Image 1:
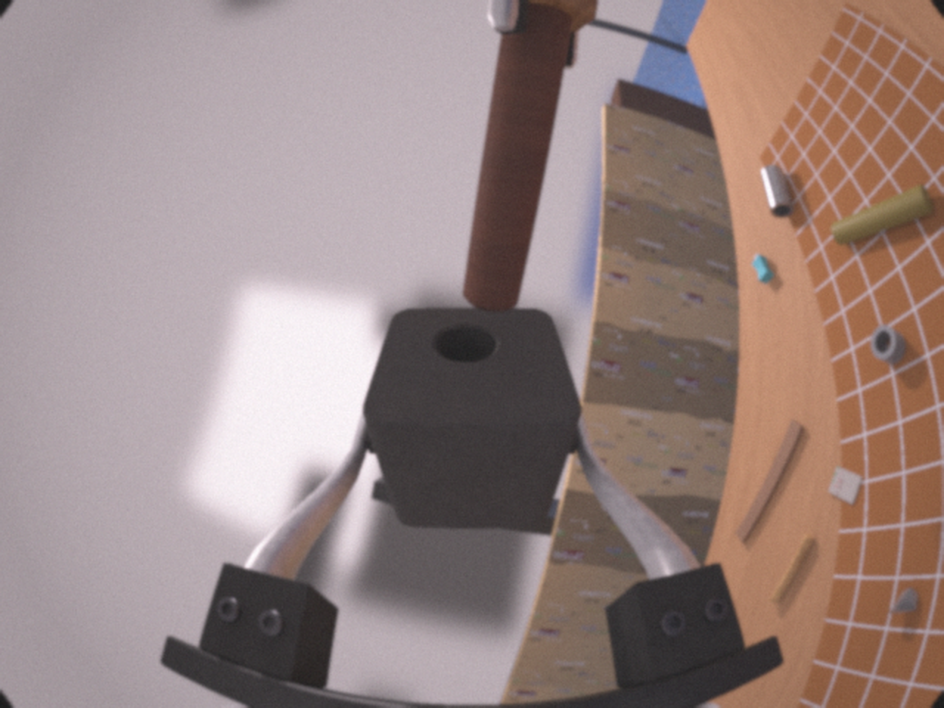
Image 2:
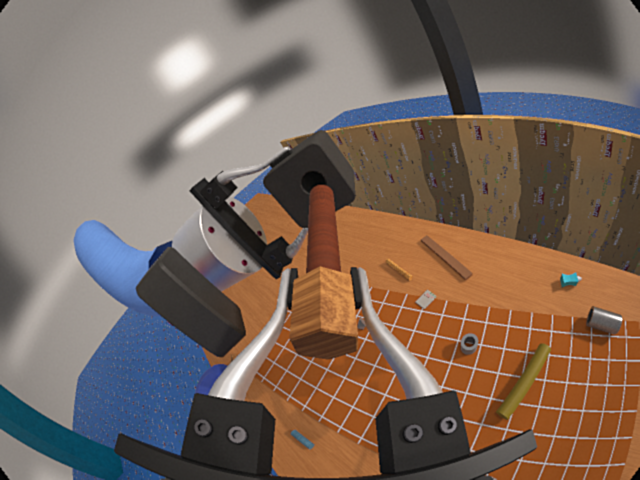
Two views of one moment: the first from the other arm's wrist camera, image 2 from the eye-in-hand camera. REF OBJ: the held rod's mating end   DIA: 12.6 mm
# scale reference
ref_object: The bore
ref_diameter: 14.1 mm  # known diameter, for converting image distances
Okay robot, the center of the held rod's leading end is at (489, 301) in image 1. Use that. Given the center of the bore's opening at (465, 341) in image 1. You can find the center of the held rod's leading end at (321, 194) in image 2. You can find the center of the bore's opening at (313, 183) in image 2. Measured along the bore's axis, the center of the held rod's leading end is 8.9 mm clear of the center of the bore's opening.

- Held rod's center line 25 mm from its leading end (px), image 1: (509, 190)
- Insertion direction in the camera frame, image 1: [0.00, 0.80, 0.60]
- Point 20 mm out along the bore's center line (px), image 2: (308, 198)
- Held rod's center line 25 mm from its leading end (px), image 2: (322, 221)
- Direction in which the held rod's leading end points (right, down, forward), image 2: [-0.01, -0.65, 0.76]
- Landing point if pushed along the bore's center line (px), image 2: (323, 187)
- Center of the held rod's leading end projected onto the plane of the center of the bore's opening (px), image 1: (488, 334)

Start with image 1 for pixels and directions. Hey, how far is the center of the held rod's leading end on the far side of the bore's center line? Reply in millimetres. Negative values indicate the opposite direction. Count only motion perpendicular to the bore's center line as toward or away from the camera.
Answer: 3.1

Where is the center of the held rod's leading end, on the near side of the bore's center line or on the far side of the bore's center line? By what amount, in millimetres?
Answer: 3.1 mm to the far side

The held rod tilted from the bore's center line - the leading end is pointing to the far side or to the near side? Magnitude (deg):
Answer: 2° to the near side

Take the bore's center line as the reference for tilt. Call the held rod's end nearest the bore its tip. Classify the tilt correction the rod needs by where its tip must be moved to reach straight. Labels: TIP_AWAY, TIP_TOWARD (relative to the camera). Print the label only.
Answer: TIP_AWAY

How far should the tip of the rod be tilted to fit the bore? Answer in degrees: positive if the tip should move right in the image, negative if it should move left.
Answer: +8°
